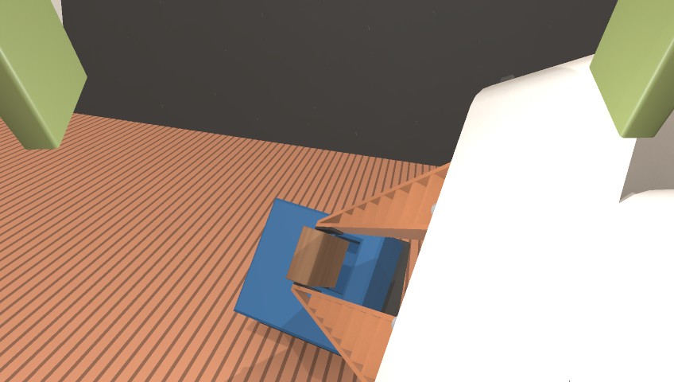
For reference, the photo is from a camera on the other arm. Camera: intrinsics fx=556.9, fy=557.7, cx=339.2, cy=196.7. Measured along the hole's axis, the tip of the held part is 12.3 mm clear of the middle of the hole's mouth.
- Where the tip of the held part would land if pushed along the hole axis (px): (340, 264)
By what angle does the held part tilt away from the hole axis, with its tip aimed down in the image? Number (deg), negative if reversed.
-3
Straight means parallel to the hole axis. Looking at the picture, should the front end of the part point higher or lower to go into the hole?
lower
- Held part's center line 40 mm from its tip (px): (309, 256)
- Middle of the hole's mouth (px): (337, 263)
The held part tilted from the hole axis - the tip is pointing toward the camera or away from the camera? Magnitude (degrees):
Away, 5°
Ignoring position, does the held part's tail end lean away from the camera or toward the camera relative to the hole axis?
Toward
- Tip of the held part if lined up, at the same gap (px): (330, 260)
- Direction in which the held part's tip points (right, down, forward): [0.27, 0.17, 0.95]
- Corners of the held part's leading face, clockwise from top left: (331, 236), (349, 242), (334, 287), (316, 281)
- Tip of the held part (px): (333, 261)
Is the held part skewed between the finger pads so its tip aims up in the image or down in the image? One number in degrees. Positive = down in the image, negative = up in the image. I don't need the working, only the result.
-7
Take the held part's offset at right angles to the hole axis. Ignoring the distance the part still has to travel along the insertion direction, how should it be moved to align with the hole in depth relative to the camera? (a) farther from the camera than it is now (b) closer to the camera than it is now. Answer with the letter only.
a
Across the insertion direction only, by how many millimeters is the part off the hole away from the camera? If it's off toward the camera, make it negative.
-2.0 mm
